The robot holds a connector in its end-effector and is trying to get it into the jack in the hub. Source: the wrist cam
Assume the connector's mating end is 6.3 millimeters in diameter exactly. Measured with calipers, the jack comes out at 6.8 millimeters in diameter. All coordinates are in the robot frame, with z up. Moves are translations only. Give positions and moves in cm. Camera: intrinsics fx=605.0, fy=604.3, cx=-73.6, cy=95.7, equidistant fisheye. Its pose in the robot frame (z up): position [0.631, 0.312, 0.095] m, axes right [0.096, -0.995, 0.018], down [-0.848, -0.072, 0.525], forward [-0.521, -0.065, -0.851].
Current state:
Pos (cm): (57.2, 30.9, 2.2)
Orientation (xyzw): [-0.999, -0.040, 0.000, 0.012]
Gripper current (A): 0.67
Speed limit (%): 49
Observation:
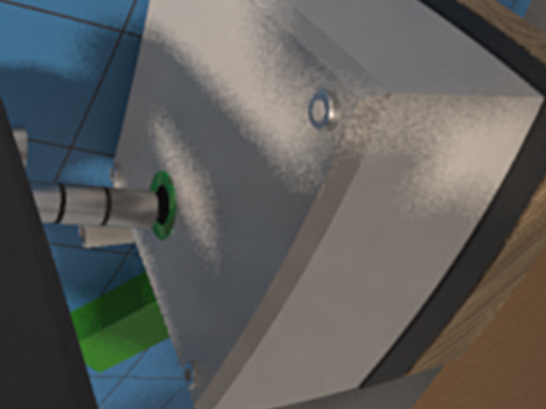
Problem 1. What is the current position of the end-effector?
(57.2, 30.9, 2.2)
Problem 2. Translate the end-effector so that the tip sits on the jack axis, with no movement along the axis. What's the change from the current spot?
(0.0, 0.0, -0.1)
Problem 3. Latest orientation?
[-0.999, -0.040, 0.000, 0.012]
